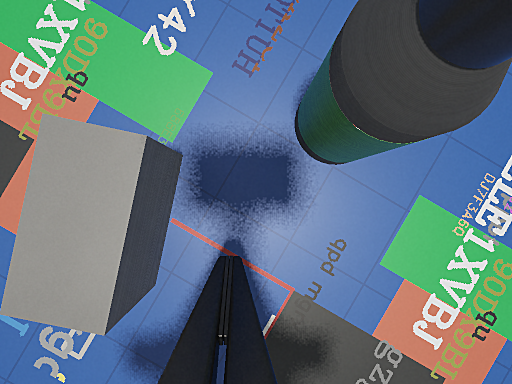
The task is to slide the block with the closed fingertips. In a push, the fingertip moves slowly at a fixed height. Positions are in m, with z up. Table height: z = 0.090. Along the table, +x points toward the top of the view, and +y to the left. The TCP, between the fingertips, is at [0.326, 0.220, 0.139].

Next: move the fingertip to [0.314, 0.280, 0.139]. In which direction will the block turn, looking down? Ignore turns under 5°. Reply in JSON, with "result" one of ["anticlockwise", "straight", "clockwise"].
{"result": "clockwise"}

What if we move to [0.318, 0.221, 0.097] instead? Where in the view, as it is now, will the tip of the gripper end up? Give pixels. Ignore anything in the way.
[232, 255]

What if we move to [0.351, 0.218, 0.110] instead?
[235, 204]

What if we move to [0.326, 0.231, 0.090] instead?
[217, 242]

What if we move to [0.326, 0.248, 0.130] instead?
[175, 254]
